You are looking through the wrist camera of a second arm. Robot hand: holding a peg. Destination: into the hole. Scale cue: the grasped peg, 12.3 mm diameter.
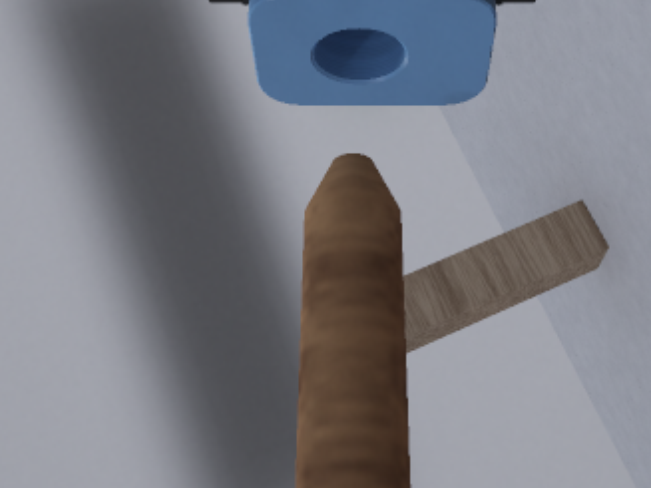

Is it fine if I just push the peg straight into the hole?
No. Shift the peg 1 mm right and 2 mm closer to the camera. Then slide it straight in.

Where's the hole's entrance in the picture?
(359, 57)

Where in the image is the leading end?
(352, 163)

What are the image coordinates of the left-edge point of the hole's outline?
(313, 57)

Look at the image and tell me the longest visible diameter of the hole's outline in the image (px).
91 px

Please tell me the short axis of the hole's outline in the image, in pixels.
52 px

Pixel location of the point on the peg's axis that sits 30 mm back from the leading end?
(352, 397)

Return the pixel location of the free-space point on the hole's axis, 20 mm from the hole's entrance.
(358, 187)

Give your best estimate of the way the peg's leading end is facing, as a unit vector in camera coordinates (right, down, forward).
[-0.01, -0.77, 0.63]

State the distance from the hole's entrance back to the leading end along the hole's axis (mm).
16 mm

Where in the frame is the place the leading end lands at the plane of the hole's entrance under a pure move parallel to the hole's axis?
(354, 64)

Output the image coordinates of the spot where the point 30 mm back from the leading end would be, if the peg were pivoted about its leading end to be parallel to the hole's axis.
(349, 400)
